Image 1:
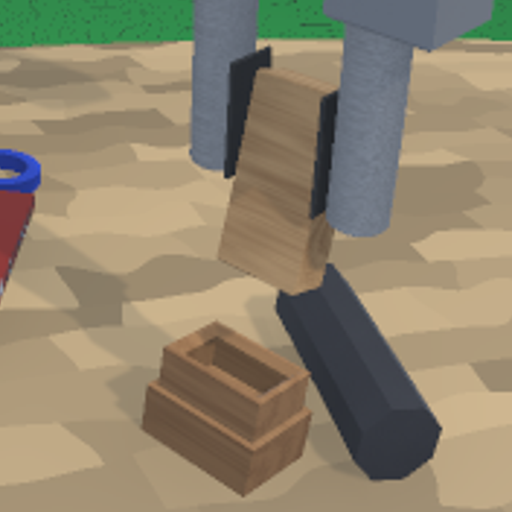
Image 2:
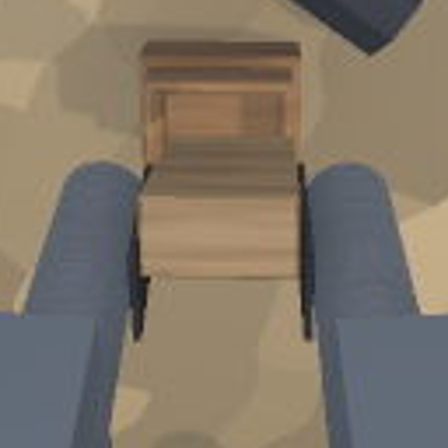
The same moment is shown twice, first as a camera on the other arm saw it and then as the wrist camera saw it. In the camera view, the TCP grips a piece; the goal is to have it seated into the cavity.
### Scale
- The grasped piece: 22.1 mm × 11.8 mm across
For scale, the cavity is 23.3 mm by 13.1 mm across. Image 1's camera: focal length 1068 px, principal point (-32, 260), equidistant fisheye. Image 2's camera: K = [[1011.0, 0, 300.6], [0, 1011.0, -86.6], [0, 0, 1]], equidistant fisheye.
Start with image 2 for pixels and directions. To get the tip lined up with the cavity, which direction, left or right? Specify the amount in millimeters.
3 mm left

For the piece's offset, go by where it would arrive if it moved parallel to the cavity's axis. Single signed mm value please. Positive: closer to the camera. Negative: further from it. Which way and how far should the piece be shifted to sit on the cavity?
-2

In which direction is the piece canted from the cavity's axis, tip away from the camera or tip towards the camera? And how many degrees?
9 degrees away

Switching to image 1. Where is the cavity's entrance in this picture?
(237, 359)

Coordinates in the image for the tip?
(268, 273)

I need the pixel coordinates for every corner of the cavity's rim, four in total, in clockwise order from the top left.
(183, 347), (217, 329), (290, 370), (257, 391)

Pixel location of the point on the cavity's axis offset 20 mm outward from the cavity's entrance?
(249, 286)

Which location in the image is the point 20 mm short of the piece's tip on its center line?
(287, 191)

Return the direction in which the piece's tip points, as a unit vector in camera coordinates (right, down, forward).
[-0.13, 0.92, 0.38]

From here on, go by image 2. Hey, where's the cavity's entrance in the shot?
(218, 129)

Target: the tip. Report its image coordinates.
(232, 167)

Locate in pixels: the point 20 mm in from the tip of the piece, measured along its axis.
(227, 194)

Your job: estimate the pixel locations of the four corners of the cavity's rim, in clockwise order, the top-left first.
(160, 98), (275, 100), (275, 160), (162, 158)

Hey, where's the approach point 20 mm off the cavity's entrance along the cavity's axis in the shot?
(213, 166)

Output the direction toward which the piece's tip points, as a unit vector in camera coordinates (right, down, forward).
[-0.03, 0.03, 1.00]

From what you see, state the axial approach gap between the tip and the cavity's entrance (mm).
25

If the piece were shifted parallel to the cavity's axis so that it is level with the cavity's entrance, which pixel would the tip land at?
(235, 123)

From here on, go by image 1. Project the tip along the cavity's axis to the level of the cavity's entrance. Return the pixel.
(252, 363)

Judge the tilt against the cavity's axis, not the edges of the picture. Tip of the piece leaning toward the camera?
Yes

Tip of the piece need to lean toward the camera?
No
